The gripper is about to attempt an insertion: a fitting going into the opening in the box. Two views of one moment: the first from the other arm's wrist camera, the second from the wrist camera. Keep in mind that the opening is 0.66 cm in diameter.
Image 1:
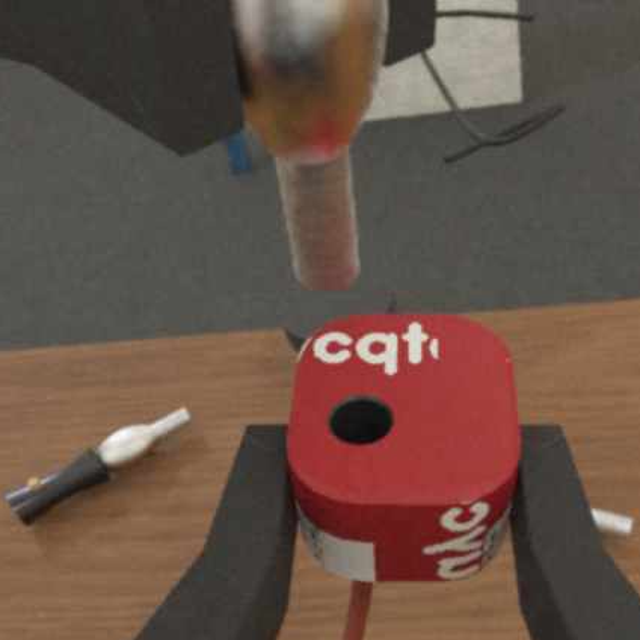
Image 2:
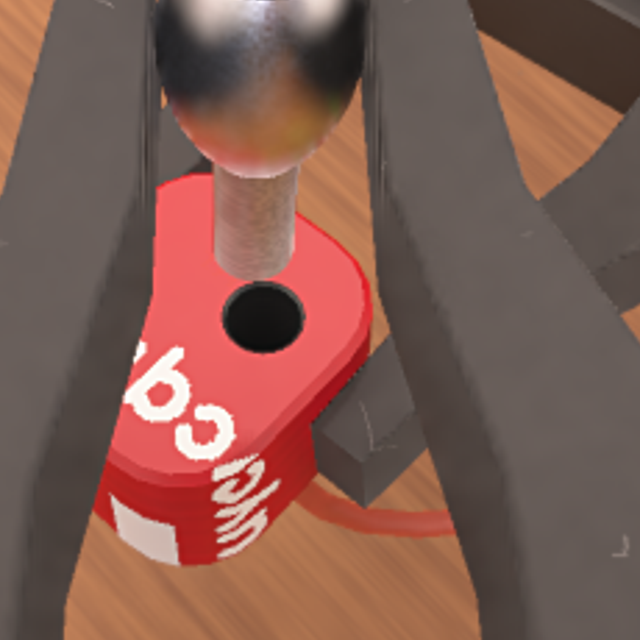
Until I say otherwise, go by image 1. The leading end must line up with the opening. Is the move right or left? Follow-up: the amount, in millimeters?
Right, 2 mm
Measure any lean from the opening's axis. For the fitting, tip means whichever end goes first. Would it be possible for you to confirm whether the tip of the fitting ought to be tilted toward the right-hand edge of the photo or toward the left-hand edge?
It ought to be tilted toward the left-hand edge.
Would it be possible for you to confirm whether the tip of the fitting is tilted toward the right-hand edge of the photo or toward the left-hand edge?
It is tilted toward the right-hand edge.
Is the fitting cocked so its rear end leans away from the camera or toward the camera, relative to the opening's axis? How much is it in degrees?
Toward, 1 degree
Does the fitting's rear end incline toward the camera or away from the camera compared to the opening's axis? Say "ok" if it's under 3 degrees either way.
ok
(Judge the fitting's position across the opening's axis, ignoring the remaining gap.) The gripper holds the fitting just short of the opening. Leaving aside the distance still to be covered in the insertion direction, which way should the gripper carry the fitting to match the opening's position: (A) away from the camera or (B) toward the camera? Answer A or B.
B
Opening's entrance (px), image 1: x=360, y=419
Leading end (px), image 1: x=327, y=271
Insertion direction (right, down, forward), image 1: [0.00, 0.62, 0.78]
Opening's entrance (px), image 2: x=263, y=316
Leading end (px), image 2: x=252, y=248
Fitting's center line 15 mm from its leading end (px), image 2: x=256, y=126
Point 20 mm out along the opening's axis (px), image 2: x=259, y=178
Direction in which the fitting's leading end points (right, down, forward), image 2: [-0.01, 0.68, 0.73]
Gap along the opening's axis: 17 mm
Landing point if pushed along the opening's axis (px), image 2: x=256, y=362
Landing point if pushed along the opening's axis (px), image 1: x=339, y=394
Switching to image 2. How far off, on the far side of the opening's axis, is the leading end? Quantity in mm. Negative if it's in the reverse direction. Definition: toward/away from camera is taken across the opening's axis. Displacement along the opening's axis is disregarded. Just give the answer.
-4
